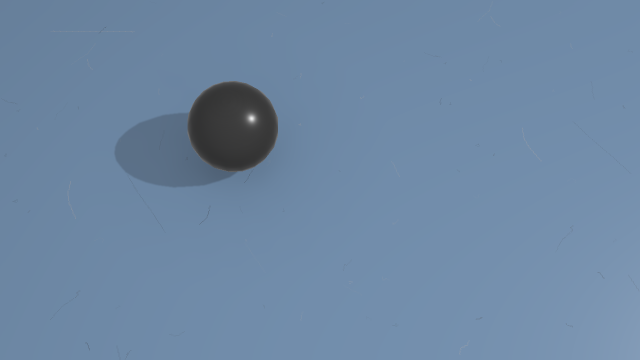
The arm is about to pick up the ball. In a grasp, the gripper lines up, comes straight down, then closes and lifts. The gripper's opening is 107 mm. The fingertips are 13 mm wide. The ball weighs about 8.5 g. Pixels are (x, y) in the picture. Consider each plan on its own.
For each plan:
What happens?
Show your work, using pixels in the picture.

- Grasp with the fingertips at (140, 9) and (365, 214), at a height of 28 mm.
Way in: clear.
The fingers overlap it by 2 mm from their tips.
They meet a corner or a slope.
That's too steep for friction to hold.
Answer: It slips out of the fingers as they lift.

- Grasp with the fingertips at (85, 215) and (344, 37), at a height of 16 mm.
Way in: clear.
The fingers overlap it by 14 mm from their tips.
Width at the pads: 29 mm
Once gripped, the pads press on it about 10° from head-on.
Weight: about 8.5 g
Center of mass: (233, 126), 4 mm horizontally from the middle of where it's gripped
The pads can hold that.
Answer: It's held firmly, and lifts cleanly.

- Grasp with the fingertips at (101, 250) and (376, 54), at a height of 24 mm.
Way in: clear.
The fingers overlap it by 4 mm from their tips.
They meet a corner or a slope.
That's too steep for friction to hold.
Answer: It slips out of the fingers as they lift.

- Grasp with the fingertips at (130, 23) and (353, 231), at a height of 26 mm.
Way in: clear.
The fingers overlap it by 4 mm from their tips.
They meet a corner or a slope.
That's too steep for friction to hold.
Answer: It slips out of the fingers as they lift.
